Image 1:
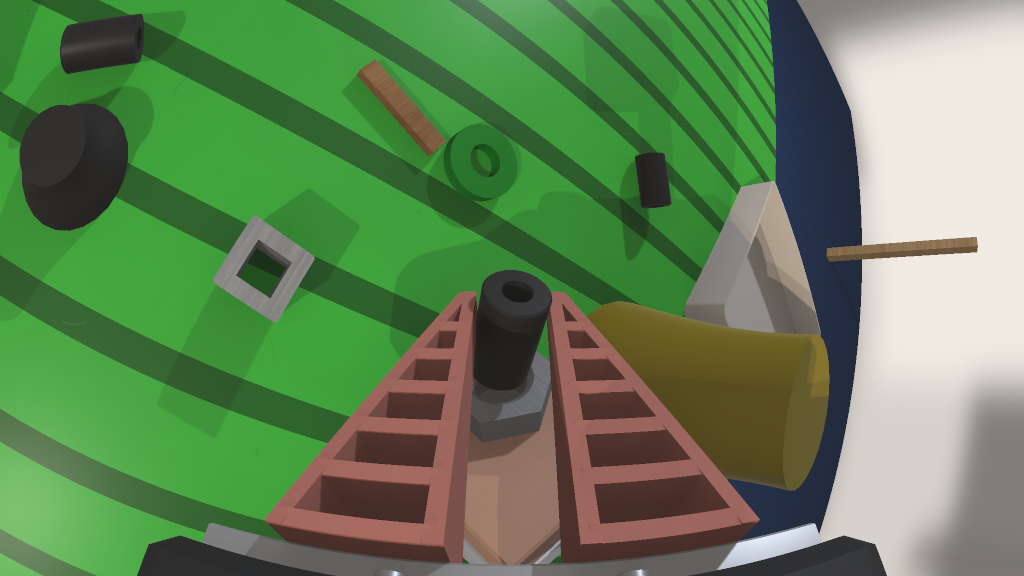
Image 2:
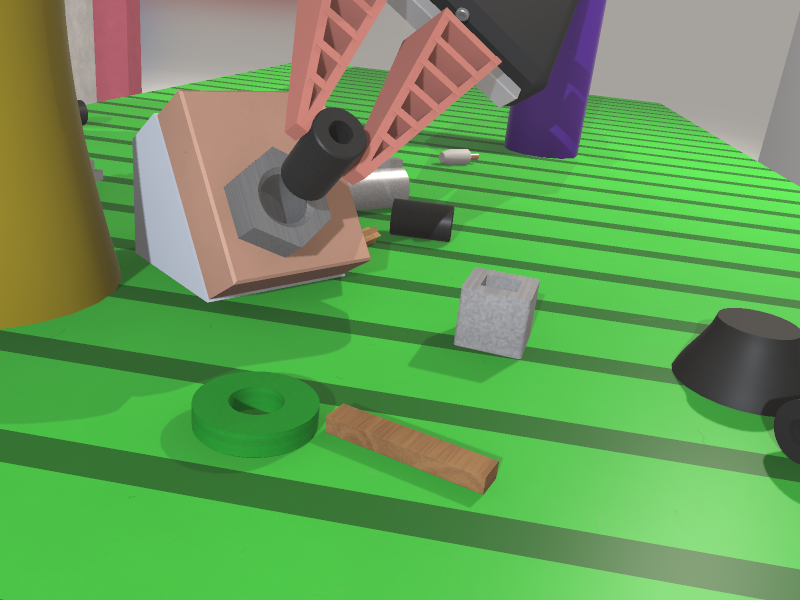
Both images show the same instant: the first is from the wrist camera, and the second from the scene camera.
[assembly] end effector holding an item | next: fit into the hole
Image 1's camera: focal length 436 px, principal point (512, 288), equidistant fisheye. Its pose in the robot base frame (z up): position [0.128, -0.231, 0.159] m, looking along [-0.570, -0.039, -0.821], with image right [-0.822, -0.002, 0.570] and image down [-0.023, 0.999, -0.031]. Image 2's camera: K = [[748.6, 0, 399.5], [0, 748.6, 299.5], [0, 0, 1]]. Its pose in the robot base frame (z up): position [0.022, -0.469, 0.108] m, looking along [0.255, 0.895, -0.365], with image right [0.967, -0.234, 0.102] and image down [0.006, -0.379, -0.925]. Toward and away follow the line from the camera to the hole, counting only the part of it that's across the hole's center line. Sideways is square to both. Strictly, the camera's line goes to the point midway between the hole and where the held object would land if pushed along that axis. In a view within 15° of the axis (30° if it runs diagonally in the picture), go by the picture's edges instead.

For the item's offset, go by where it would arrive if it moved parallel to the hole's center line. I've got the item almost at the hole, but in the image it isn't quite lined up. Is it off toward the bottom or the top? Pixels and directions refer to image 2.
top

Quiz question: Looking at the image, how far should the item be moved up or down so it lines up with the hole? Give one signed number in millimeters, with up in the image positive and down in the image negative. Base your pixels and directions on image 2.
-1.8 mm

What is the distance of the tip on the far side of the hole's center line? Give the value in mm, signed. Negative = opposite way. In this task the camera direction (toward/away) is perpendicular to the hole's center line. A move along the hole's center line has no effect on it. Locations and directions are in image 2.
3.9

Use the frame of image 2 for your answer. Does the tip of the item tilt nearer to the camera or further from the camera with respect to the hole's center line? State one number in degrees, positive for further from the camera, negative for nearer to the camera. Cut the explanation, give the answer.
4

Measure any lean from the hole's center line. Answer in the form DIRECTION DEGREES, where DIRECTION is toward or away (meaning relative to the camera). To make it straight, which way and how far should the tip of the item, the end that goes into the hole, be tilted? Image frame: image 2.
toward 4

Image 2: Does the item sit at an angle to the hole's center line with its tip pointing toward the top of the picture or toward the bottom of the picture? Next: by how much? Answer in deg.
Down, 9°
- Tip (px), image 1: (498, 365)
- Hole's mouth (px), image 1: (499, 375)
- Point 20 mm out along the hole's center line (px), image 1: (497, 334)
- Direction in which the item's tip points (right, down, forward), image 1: [-0.18, 0.75, 0.64]
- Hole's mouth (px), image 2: (287, 196)
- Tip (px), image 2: (306, 176)
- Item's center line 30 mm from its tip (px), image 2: (340, 132)
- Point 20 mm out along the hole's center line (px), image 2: (316, 176)
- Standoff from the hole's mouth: 10.6 mm
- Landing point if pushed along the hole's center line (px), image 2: (291, 187)
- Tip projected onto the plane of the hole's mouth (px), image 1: (499, 386)

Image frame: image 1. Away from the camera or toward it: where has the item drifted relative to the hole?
Toward it

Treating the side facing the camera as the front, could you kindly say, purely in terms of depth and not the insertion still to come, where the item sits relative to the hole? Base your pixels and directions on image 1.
In front of it
